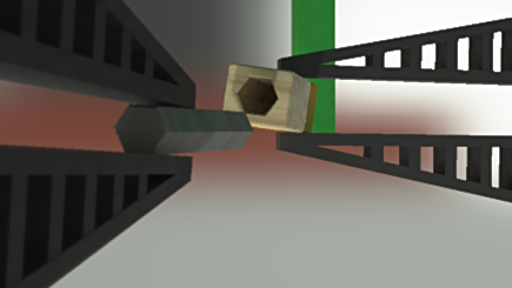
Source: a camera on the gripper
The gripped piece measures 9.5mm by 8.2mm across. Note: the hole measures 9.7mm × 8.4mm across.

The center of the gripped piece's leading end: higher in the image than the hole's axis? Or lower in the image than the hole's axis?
lower
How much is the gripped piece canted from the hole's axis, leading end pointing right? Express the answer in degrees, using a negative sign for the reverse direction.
+1.7
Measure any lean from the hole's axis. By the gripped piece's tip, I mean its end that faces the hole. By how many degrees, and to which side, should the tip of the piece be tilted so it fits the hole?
1.7° to the left
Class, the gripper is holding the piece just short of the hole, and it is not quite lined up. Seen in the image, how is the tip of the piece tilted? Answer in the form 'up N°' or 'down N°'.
up 2.7°
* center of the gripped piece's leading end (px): (233, 129)
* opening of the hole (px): (257, 95)
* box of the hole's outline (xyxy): [237, 76, 277, 114]
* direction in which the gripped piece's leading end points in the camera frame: [0.01, -0.01, 1.00]
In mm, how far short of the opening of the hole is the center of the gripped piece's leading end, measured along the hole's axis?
Unclear when looking along the axis: probably 0 to 14 mm. A look from the side would settle it.
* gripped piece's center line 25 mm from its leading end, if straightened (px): (199, 123)
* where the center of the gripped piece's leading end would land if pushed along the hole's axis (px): (242, 131)
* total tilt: 3.2 deg
